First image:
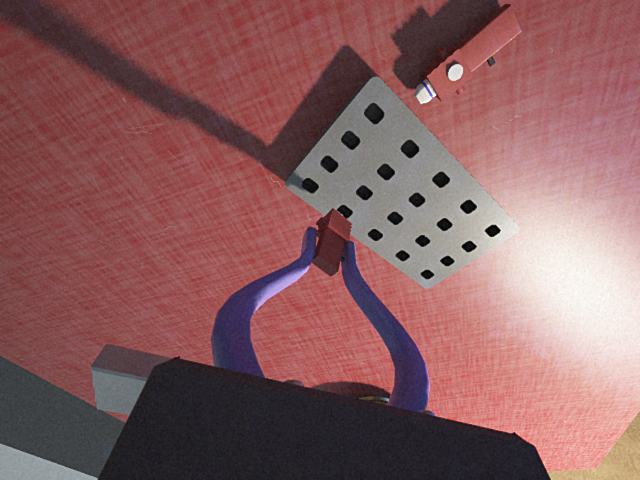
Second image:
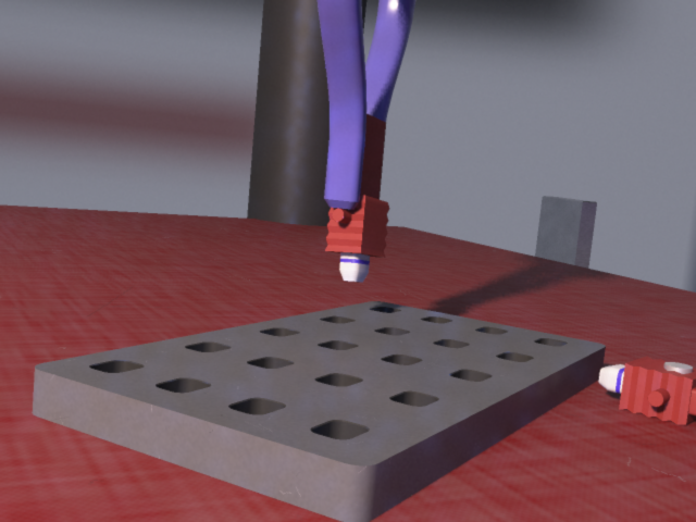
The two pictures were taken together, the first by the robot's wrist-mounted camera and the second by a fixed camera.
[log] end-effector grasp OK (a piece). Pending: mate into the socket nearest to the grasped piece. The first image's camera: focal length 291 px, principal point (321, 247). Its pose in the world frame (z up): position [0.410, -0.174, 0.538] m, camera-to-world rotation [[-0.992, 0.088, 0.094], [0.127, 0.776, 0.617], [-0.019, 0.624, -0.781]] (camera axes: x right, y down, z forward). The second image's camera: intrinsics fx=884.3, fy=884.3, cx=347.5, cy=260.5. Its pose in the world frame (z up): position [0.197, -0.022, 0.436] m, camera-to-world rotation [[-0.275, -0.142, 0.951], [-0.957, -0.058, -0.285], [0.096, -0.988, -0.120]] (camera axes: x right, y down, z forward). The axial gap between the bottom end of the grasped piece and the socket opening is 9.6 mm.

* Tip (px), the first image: (338, 215)
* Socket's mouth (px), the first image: (344, 211)
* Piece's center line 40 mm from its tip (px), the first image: (325, 262)
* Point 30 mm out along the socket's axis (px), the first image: (347, 243)
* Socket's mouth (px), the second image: (337, 319)
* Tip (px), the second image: (353, 281)
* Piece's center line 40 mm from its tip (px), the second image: (366, 128)
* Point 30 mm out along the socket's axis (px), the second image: (349, 202)
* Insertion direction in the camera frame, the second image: [-0.10, 0.99, 0.12]
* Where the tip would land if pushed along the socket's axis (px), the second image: (349, 317)
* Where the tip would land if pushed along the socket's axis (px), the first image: (337, 206)
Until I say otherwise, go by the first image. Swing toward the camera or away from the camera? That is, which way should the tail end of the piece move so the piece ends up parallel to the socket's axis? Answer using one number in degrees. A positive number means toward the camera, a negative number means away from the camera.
-2
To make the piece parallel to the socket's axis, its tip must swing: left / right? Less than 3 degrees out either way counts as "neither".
Left
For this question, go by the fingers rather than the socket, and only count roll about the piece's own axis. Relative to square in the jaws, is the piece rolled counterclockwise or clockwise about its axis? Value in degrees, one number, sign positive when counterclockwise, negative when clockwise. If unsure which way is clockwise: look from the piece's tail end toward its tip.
-16
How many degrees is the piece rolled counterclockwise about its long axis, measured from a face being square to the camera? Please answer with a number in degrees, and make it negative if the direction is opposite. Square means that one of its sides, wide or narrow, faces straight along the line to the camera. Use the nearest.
-29
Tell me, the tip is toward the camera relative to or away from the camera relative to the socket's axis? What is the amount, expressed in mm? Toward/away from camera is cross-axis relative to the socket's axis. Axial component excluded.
Toward, 4.1 mm
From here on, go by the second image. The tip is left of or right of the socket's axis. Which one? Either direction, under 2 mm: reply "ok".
Right
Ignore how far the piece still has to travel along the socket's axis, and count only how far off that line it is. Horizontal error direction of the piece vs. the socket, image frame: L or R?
R
